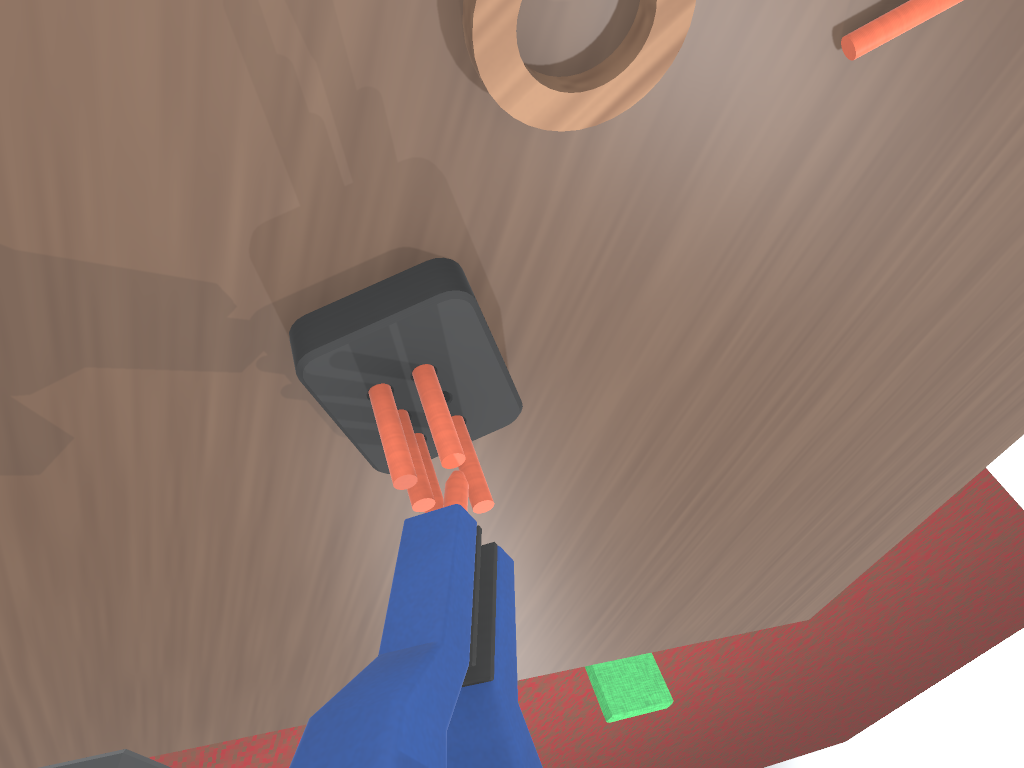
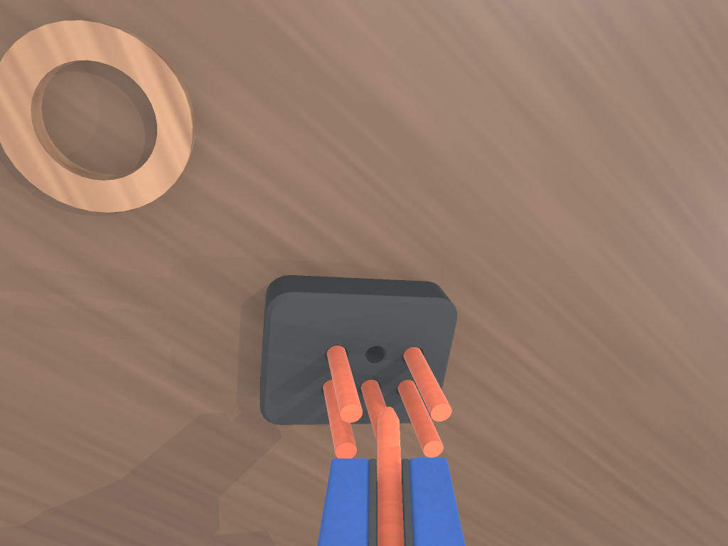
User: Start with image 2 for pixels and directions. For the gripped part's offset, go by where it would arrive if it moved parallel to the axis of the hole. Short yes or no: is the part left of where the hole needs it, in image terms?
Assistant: Yes
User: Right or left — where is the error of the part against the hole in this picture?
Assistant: Left
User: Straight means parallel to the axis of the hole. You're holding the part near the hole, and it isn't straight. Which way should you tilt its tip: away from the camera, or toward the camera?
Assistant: away
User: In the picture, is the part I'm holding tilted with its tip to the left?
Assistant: No
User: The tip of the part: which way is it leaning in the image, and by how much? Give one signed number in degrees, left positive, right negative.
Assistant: -15°
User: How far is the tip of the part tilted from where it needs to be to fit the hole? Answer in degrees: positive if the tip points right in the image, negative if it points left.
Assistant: +15°
